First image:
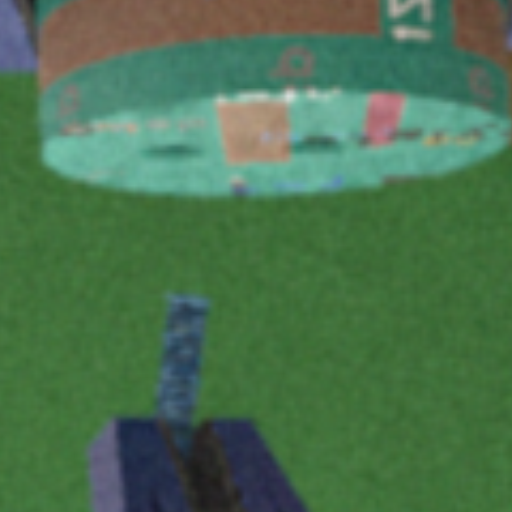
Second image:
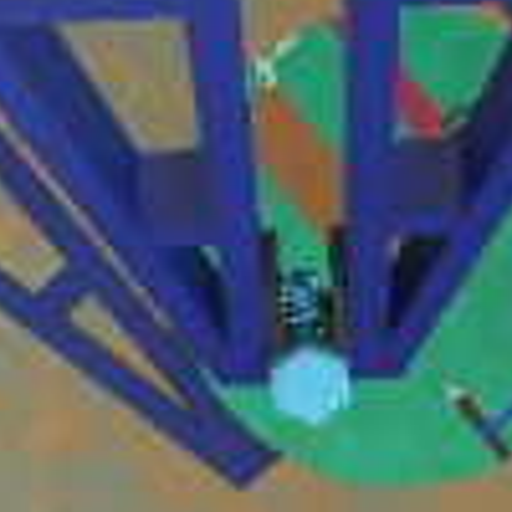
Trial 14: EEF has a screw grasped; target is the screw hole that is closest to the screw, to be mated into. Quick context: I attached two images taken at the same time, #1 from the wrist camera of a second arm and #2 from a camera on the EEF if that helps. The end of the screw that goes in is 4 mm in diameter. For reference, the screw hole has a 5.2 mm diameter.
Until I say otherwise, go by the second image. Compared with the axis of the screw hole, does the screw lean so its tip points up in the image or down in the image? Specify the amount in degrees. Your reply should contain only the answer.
up, 18°
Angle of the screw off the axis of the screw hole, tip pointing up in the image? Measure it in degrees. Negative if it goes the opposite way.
18
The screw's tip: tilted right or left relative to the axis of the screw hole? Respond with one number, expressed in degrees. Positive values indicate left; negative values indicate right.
2
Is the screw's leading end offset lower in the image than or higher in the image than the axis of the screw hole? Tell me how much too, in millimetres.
higher, 4 mm
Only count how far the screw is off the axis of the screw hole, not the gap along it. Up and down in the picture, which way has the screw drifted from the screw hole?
Up
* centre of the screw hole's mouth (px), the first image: (172,153)
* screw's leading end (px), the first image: (189,297)
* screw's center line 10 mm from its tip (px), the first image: (176,401)
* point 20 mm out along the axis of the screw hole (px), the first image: (181,359)
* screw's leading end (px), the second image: (299,285)
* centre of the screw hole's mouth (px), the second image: (315,317)
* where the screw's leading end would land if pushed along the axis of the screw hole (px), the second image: (297,275)
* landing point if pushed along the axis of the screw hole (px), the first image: (182,143)
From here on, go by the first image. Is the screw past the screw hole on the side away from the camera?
No
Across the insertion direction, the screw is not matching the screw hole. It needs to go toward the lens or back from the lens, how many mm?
Back from the lens, 4 mm.
